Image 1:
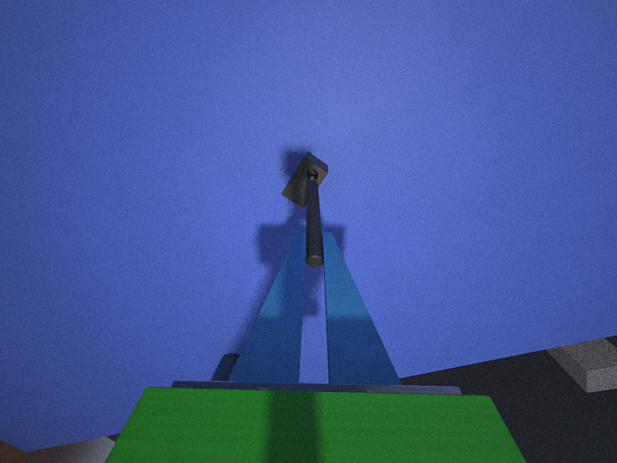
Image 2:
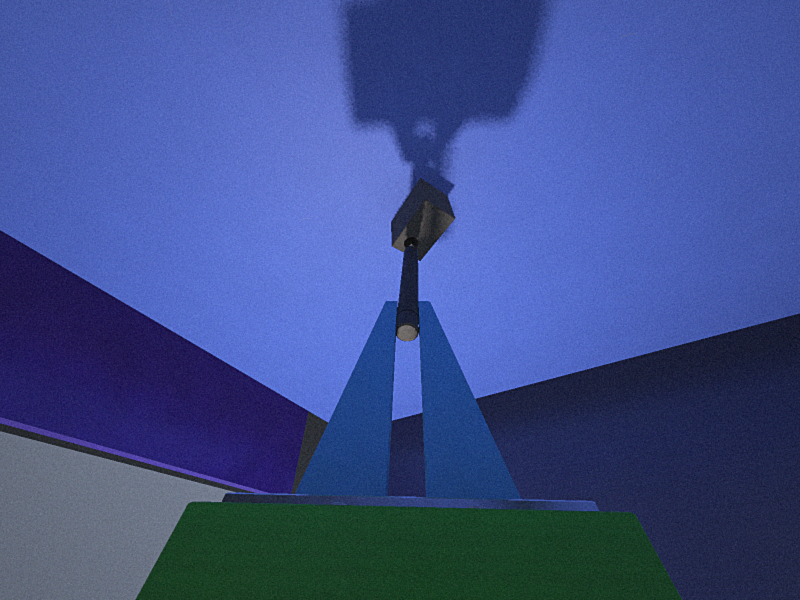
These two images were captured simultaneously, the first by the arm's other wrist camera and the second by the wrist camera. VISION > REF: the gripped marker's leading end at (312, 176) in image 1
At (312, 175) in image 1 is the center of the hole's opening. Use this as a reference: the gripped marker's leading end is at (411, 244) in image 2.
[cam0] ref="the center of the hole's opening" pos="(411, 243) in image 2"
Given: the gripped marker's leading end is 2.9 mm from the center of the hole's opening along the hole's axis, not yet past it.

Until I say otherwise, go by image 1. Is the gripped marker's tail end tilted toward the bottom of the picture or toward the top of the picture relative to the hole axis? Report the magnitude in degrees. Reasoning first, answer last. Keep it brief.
Leading end at (312, 176)
50 mm back along its center line: (312, 199)
If it were straight, that would be at (308, 188)
The difference has a component of 11.2 px toward the bottom of the picture
At about 1.04 px/mm, that's 11.2 / 1.04 = 10.8 mm
Its tail end leans asin(10.8 / 50) = 12° that way, so its leading end points toward the top of the picture
Answer: down, 12°
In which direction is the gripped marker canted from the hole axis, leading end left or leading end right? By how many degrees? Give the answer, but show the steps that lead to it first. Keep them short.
Leading end at (312, 176)
50 mm back along its center line: (312, 199)
If it were straight, that would be at (308, 188)
The difference has a component of 4.3 px right
At about 1.07 px/mm, that's 4.3 / 1.07 = 4.0 mm
Its tail end leans asin(4.0 / 50) = 5° that way, so its leading end points left
Answer: left, 5°
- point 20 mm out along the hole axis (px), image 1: (310, 179)
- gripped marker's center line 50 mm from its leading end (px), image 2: (410, 267)
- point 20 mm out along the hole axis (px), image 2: (412, 256)
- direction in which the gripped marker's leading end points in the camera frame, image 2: [0.05, -0.51, 0.86]
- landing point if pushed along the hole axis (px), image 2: (411, 242)
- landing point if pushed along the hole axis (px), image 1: (312, 175)
